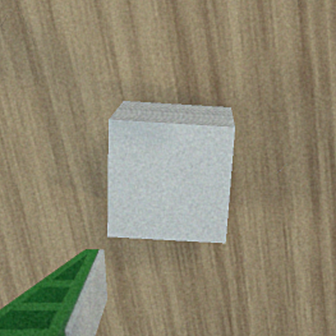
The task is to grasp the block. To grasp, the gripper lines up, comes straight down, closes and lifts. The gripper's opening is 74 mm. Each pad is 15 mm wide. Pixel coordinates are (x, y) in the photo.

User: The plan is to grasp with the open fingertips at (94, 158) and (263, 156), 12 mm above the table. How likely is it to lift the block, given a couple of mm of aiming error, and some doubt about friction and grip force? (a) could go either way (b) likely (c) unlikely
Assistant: b
